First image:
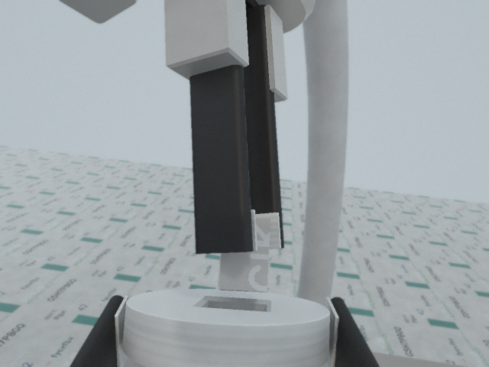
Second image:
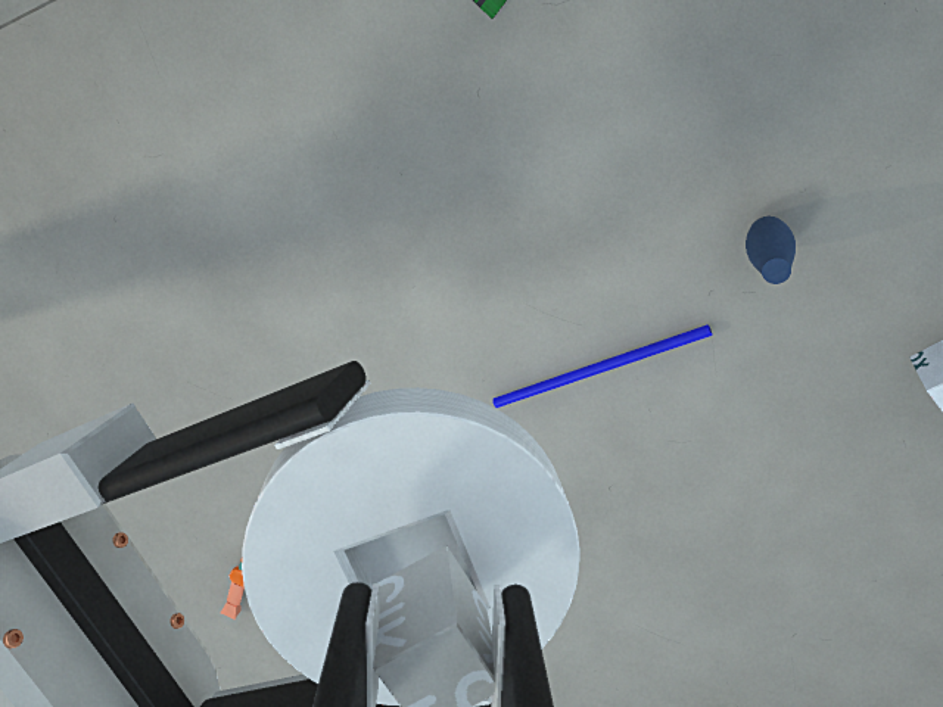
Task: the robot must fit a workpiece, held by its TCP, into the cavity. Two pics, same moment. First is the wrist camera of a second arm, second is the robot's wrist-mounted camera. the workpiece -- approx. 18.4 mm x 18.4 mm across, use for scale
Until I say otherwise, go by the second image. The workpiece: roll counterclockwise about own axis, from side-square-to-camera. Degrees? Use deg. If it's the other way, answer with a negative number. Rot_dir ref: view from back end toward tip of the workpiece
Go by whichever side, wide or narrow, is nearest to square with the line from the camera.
25
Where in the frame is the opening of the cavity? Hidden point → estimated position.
[413, 579]
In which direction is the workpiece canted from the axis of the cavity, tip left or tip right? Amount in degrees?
2° left
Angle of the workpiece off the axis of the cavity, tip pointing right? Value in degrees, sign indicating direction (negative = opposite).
-2
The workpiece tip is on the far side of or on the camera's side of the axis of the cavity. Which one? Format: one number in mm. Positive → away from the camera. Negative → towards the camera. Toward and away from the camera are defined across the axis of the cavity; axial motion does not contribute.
0
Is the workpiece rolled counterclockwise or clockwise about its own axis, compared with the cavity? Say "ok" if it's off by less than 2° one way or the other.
Counterclockwise
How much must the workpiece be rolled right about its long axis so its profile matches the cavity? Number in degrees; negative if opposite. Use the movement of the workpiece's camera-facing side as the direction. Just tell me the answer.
9
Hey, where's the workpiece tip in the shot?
[431, 593]
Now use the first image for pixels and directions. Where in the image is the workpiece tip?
[241, 289]
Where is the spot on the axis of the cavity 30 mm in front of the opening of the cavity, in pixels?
[239, 226]
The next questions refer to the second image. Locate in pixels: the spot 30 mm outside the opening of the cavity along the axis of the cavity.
[413, 669]
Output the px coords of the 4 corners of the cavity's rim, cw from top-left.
[343, 554], [445, 518], [481, 604], [383, 639]
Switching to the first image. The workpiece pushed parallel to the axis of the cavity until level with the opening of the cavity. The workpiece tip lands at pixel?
[240, 302]
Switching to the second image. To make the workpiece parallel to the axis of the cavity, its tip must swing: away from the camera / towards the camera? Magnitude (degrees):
1° towards
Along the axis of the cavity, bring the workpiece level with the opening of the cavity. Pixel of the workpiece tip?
[430, 581]
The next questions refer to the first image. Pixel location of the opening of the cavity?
[235, 303]
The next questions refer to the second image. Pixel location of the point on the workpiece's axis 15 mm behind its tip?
[434, 636]
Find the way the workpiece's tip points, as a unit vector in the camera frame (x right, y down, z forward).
[-0.10, -0.28, 0.95]
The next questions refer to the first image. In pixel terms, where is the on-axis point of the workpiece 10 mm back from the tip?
[242, 263]
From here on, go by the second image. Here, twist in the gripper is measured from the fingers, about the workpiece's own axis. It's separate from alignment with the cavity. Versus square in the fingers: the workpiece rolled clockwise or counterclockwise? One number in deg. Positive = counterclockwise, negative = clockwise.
31
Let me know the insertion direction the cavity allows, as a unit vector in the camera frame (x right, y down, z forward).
[-0.07, -0.30, 0.95]
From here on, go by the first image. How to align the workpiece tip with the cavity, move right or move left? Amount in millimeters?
2 mm left
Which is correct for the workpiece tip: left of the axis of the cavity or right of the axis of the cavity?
Right
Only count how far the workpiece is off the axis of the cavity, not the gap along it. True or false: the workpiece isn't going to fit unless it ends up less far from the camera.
True
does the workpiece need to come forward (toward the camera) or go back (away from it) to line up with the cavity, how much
forward, 3 mm
